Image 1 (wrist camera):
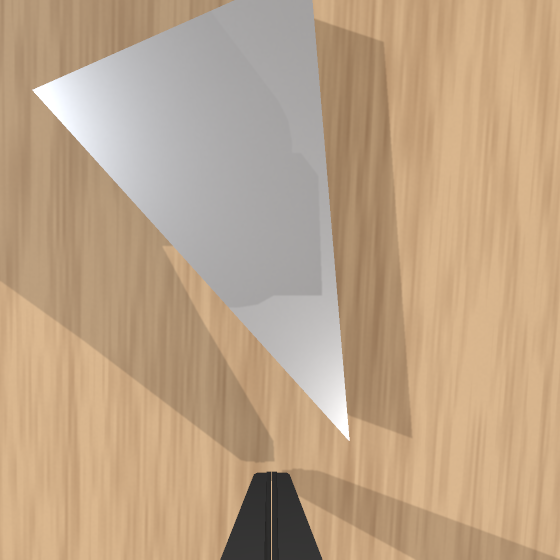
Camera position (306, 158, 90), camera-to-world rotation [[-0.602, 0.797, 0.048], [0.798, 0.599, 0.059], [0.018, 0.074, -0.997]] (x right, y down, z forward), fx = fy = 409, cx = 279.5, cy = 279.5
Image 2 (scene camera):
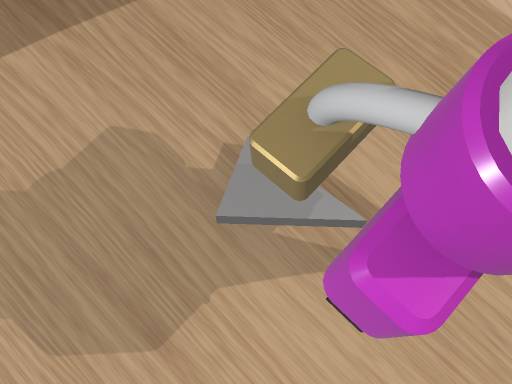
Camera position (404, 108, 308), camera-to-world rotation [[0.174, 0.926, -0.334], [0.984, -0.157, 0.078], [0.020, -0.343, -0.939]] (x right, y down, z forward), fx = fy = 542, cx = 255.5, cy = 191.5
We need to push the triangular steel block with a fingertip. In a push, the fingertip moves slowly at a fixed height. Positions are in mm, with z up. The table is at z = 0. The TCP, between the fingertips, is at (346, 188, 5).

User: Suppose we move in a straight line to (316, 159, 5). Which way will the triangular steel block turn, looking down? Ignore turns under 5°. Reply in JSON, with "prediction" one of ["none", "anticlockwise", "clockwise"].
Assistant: {"prediction": "anticlockwise"}

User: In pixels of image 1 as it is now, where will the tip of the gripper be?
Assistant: (247, 291)
